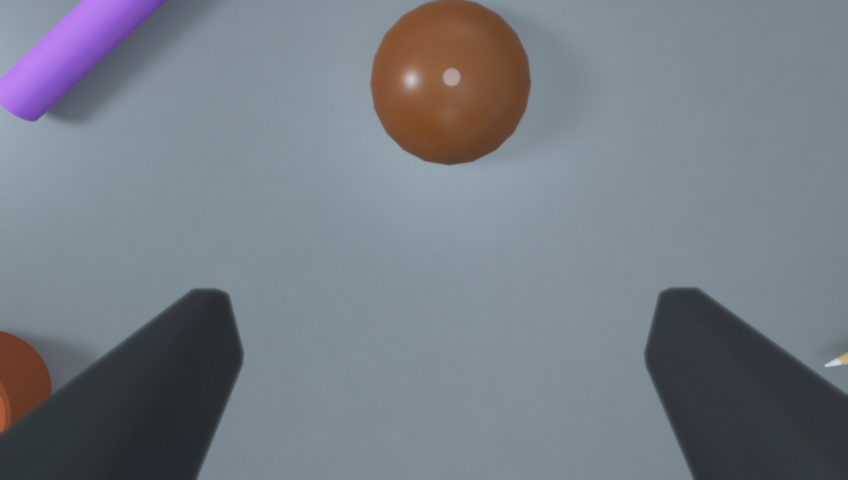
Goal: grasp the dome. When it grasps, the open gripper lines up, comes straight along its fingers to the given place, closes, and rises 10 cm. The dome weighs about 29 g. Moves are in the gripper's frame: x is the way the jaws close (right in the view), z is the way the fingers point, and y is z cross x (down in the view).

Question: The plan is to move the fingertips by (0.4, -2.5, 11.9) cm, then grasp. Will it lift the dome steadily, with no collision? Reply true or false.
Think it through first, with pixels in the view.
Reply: Open fingertips: (355, 16) and (553, 12)
Their height above the table: 2.3 cm
Way in: clear.
The fingers overlap it by 0.7 cm from their tips.
They meet a corner or a slope.
That's too steep for friction to hold.
Answer: false

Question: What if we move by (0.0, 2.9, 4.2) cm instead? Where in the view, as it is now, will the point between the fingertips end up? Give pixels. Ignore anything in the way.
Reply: (441, 304)

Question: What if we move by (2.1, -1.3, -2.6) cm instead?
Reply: (659, 398)

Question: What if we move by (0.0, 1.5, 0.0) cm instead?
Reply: (441, 395)

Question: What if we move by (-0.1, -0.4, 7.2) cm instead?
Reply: (435, 132)

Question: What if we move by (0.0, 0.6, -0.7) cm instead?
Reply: (441, 384)

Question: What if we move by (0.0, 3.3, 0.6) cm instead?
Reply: (442, 438)

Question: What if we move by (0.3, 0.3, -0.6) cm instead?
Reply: (460, 366)
